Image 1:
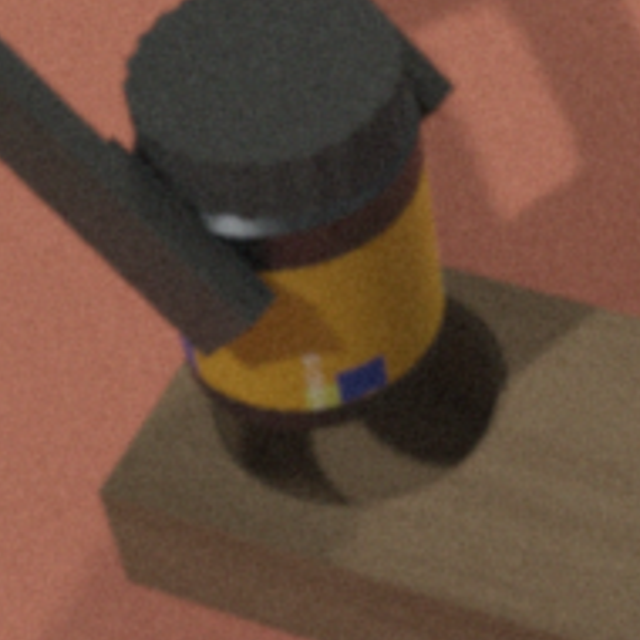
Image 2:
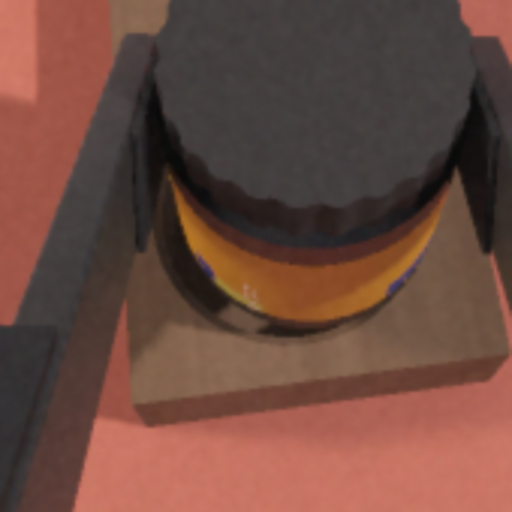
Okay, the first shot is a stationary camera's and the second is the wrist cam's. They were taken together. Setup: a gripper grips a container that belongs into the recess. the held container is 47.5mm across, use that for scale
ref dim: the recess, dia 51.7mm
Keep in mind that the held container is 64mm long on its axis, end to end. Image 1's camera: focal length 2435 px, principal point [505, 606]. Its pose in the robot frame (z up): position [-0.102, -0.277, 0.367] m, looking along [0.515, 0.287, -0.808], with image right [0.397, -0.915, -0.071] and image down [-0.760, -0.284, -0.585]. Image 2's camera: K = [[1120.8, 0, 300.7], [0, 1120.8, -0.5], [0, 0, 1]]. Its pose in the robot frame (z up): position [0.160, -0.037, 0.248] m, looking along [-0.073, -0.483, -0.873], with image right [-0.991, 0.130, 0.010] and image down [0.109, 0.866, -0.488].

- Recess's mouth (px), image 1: [359, 388]
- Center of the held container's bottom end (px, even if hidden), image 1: [316, 337]
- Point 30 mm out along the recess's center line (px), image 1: [339, 276]
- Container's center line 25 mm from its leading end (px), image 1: [296, 239]
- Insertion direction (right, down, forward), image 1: [0.07, 0.59, 0.81]
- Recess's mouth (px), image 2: [288, 206]
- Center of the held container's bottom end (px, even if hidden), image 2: [308, 204]
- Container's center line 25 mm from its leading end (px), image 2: [310, 156]
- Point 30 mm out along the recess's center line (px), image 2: [288, 152]
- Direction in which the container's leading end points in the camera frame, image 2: [-0.01, 0.49, 0.87]
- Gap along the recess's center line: 1.54 cm
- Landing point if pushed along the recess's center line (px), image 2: [306, 229]
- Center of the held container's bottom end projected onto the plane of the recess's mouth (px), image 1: [327, 392]
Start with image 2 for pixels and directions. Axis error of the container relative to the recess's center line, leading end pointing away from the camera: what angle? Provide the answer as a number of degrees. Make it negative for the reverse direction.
0
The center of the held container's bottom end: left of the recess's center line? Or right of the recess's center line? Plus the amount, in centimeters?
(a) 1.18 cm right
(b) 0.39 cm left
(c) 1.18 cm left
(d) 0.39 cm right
d
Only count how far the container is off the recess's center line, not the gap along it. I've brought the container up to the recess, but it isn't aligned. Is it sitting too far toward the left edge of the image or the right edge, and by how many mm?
The right edge, 3.9 mm
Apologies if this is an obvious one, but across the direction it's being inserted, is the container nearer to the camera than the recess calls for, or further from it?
nearer
